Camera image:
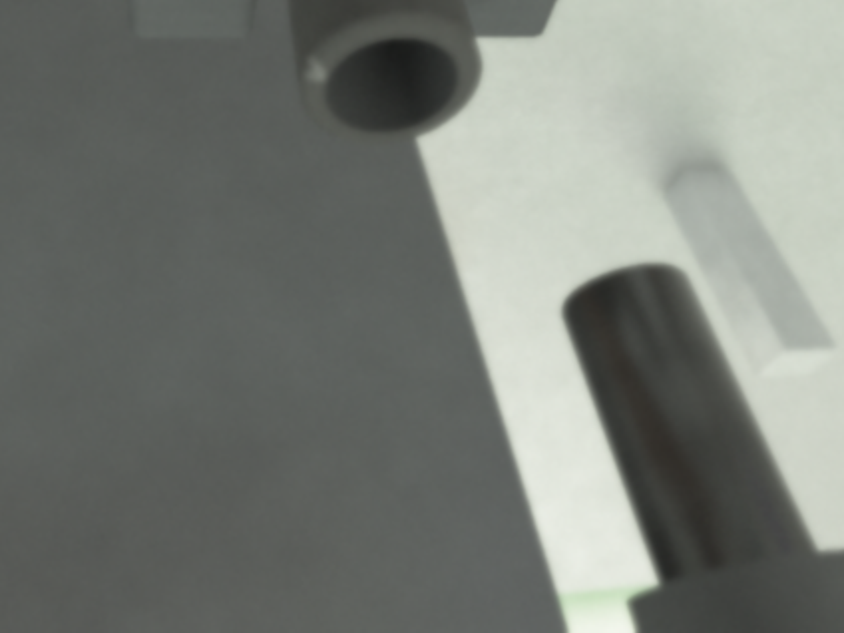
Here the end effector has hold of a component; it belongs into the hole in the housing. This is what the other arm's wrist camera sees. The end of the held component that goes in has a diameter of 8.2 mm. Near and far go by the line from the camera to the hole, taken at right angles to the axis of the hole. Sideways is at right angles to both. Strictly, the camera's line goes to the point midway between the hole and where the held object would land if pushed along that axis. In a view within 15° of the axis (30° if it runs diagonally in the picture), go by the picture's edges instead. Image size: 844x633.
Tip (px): [622, 293]
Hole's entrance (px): [391, 87]
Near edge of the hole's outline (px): [372, 42]
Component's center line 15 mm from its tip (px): [724, 537]
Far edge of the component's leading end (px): [625, 315]
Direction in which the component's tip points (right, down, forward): [-0.13, -0.80, 0.59]
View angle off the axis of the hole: 47°
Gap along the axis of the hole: 10.1 mm
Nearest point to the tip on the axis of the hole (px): [420, 216]
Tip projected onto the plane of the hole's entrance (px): [576, 172]
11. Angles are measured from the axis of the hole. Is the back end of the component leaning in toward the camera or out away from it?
away
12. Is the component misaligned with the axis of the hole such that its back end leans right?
Yes
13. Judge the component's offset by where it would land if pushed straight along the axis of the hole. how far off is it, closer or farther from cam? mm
farther, 14.3 mm
